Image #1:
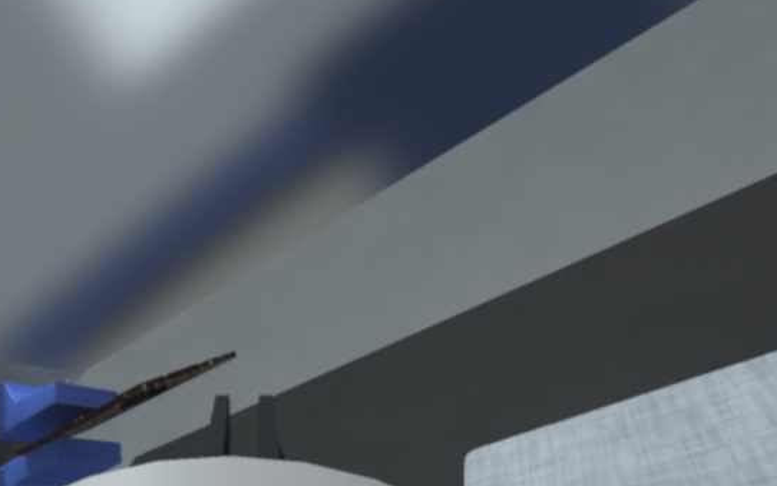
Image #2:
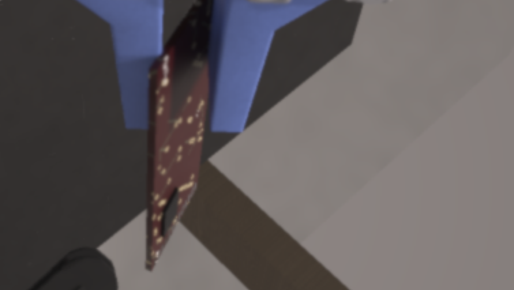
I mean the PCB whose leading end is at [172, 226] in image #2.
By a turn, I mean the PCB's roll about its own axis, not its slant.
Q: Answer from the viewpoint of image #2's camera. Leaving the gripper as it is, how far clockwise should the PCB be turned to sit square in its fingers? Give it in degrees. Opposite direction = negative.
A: -24
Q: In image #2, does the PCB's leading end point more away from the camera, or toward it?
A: Away
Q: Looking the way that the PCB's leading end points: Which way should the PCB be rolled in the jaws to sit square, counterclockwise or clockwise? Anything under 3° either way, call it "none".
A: Counterclockwise
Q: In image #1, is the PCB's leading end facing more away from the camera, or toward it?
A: Toward
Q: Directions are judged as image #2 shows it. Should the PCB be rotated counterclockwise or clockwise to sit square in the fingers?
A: Counterclockwise
